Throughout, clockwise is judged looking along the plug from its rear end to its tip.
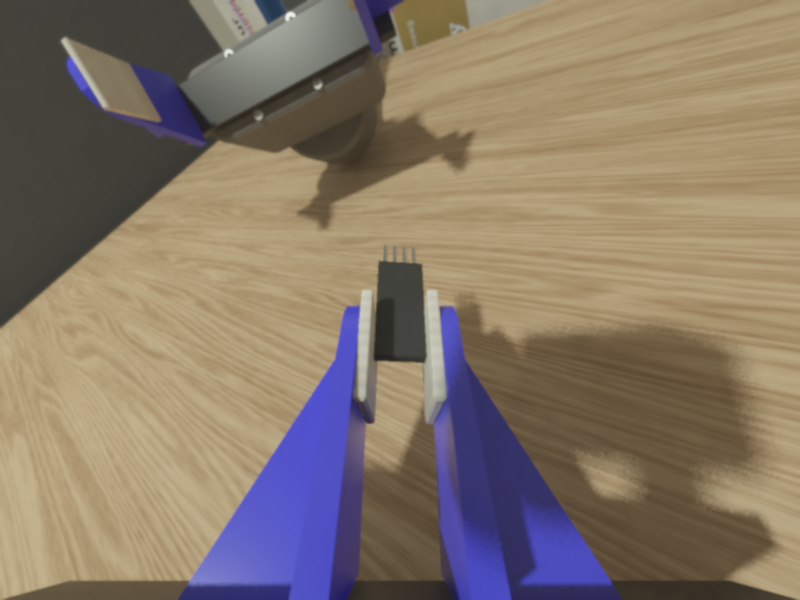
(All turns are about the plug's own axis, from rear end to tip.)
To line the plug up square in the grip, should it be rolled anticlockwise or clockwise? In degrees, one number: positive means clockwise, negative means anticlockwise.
-5.8
